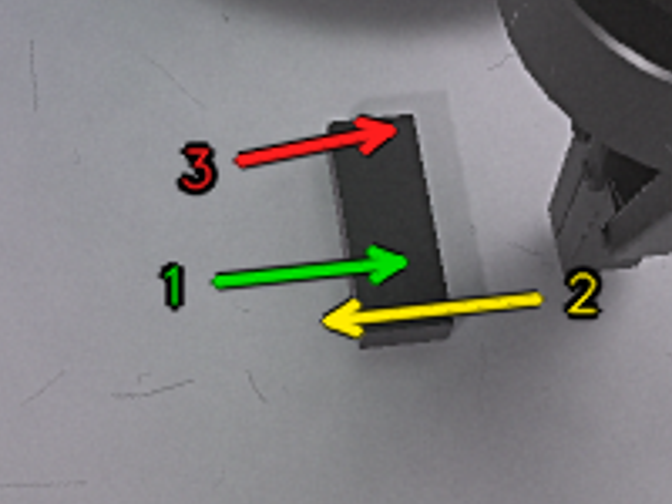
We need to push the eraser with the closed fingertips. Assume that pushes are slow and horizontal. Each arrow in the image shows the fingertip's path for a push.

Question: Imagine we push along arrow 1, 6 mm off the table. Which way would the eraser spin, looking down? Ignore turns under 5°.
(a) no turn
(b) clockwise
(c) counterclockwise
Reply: c
